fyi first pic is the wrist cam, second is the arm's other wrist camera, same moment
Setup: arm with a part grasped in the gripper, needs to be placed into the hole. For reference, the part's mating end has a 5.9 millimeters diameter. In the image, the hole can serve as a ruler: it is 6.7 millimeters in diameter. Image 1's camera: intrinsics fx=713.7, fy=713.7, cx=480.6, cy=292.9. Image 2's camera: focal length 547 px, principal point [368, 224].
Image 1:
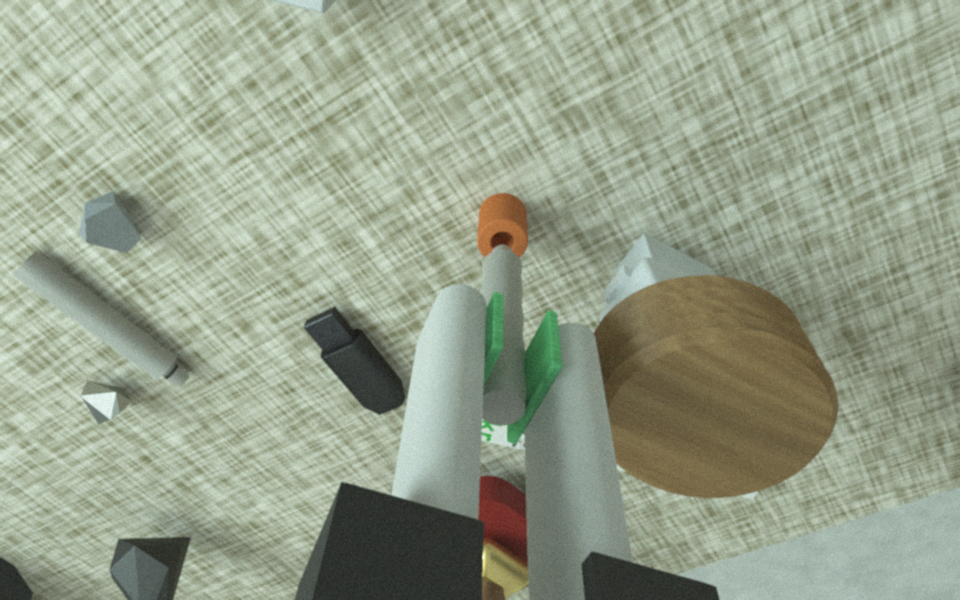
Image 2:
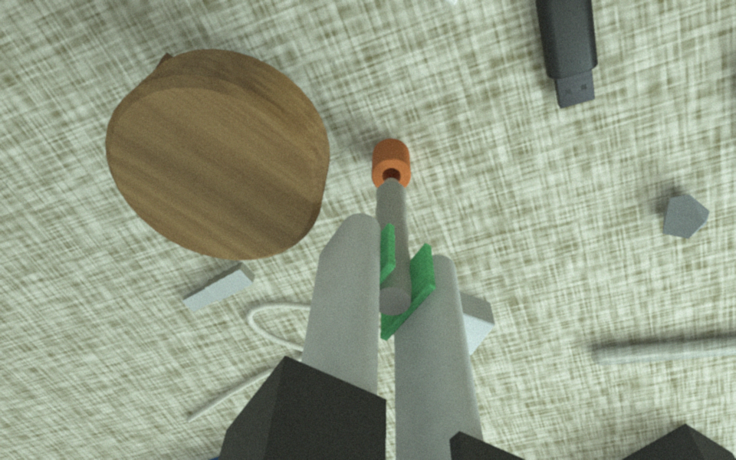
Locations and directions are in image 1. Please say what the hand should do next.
It's lined up and straight, so slide it straight in.
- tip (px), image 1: [502, 252]
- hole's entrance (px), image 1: [502, 242]
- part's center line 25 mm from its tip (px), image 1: [502, 303]
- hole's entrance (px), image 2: [391, 176]
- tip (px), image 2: [391, 183]
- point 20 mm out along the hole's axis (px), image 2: [391, 205]
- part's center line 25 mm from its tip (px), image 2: [391, 222]
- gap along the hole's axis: 5.2 mm
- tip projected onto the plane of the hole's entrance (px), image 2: [391, 176]
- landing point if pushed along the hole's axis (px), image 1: [502, 242]
